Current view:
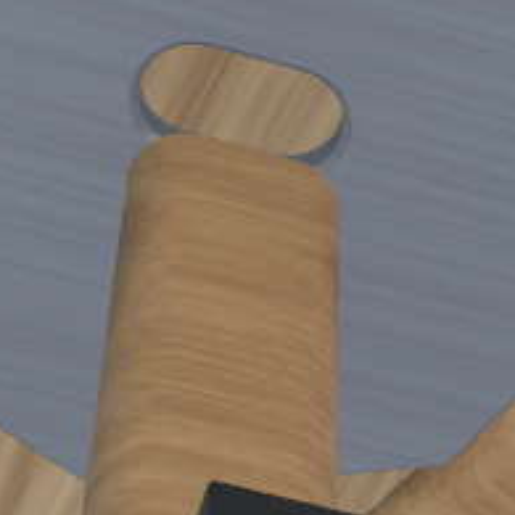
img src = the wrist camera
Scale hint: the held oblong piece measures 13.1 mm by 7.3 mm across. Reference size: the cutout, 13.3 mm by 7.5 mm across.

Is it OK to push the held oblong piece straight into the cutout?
Yes. It's lined up and straight, so push it straight in.
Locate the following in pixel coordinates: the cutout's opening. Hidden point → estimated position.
(240, 113)
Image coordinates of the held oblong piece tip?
(233, 198)
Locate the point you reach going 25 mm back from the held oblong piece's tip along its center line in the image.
(216, 434)
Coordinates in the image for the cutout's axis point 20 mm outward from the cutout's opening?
(228, 282)
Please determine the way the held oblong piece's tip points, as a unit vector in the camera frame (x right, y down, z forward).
[-0.02, -0.60, 0.80]
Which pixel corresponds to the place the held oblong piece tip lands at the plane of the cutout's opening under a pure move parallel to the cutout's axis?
(239, 112)
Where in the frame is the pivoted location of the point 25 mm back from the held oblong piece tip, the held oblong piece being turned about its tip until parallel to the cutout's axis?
(215, 437)
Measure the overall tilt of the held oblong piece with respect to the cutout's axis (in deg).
0 degrees
